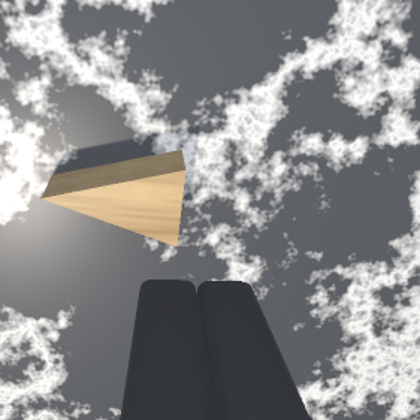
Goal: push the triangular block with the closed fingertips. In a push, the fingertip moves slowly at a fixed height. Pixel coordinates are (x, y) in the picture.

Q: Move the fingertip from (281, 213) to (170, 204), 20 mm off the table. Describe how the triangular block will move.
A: It slides along with almost no turn.
